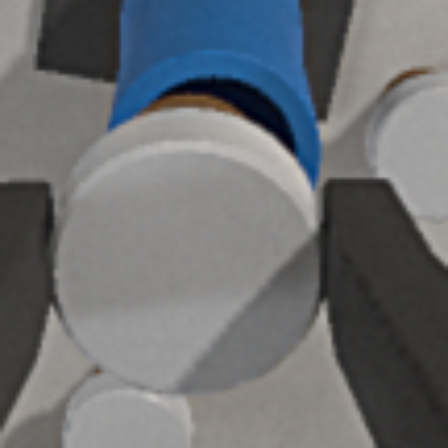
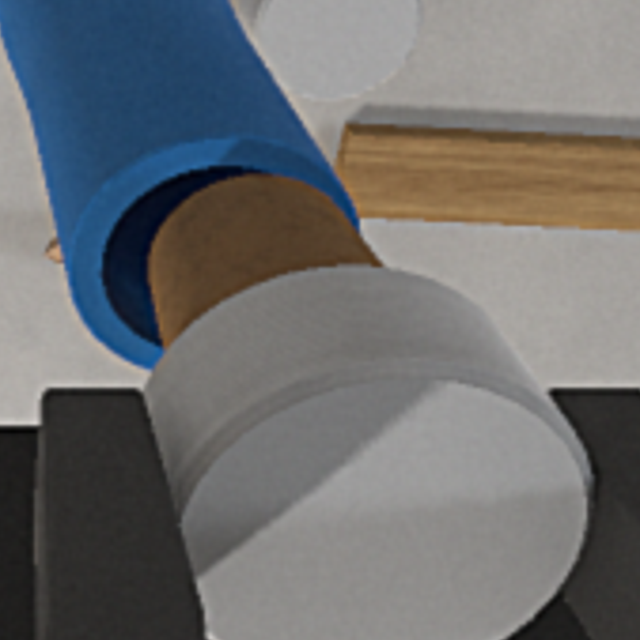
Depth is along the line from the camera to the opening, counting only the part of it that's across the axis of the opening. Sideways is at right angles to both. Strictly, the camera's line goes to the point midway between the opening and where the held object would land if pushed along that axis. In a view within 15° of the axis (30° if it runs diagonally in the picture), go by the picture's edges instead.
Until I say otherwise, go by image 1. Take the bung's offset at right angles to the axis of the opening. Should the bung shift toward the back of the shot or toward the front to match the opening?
Toward the front
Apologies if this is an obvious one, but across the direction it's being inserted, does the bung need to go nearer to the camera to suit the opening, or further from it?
nearer
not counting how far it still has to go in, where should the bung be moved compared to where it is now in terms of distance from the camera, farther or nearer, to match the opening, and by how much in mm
nearer, 1 mm
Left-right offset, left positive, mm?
3 mm
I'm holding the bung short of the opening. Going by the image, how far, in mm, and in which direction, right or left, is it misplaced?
3 mm, left
